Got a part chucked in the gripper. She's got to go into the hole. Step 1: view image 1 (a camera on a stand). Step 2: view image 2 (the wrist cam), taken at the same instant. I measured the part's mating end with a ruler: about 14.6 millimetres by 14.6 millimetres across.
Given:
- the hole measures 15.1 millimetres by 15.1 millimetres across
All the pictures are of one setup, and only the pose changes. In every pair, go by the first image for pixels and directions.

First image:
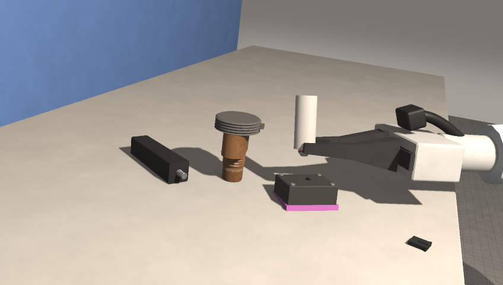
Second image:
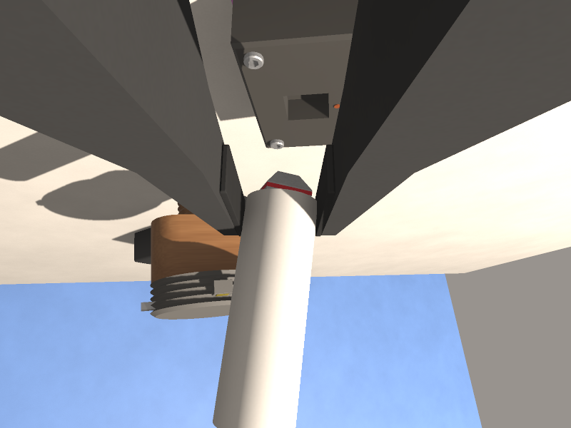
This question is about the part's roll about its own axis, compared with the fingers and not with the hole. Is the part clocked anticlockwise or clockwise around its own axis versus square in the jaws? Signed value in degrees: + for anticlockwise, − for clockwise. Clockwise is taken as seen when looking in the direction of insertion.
-18
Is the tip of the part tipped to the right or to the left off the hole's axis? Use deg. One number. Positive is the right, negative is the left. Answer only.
4
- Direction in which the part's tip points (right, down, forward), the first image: [-0.03, 0.99, 0.10]
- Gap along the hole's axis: 26 mm

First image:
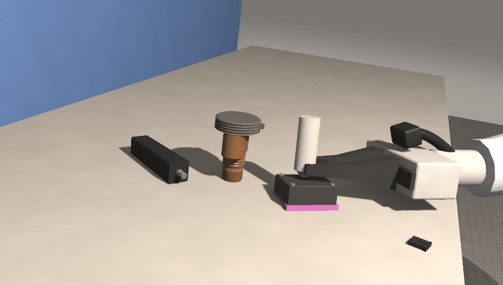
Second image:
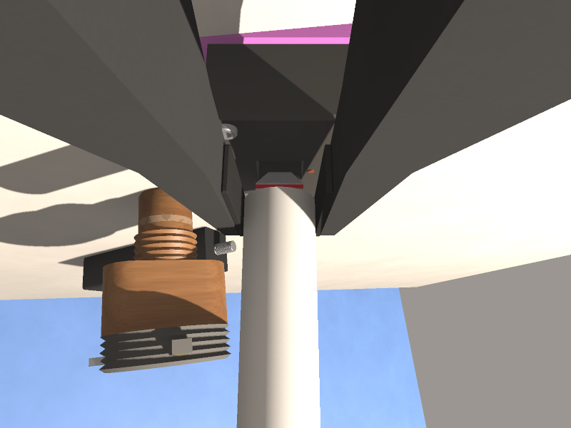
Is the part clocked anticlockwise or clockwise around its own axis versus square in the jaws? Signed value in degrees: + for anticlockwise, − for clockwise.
0
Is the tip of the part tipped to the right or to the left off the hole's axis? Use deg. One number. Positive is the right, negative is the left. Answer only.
0
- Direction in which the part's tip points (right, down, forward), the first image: [-0.09, 0.97, 0.21]
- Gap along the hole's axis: 2 mm

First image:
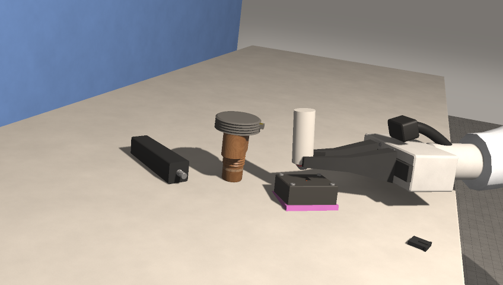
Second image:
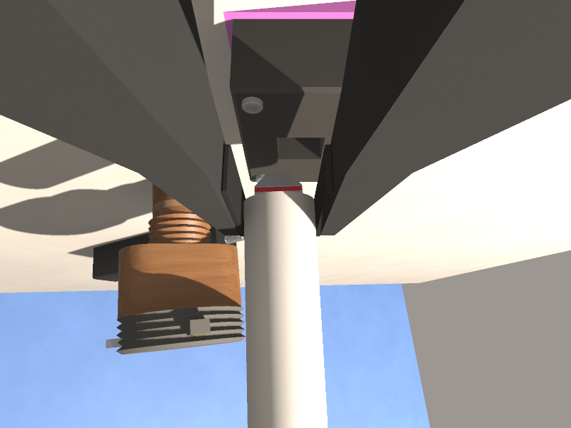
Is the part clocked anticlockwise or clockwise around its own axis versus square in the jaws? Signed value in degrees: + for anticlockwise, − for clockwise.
0
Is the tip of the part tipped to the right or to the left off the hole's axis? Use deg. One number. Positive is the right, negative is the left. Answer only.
3
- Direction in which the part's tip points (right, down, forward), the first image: [-0.02, 0.96, 0.27]
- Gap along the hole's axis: 10 mm

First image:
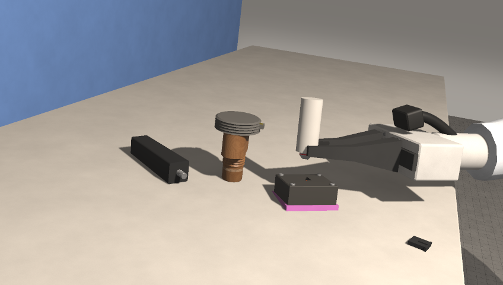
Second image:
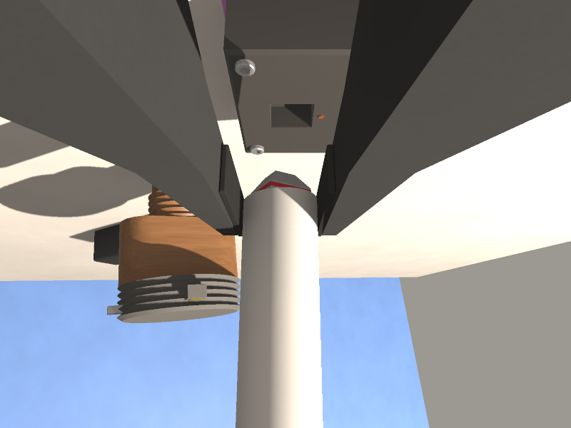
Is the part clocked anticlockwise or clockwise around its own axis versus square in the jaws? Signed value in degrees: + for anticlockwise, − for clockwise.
-31
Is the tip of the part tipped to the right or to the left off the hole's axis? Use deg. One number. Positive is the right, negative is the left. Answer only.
0
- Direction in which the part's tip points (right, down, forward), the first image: [-0.09, 0.97, 0.21]
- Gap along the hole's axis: 24 mm
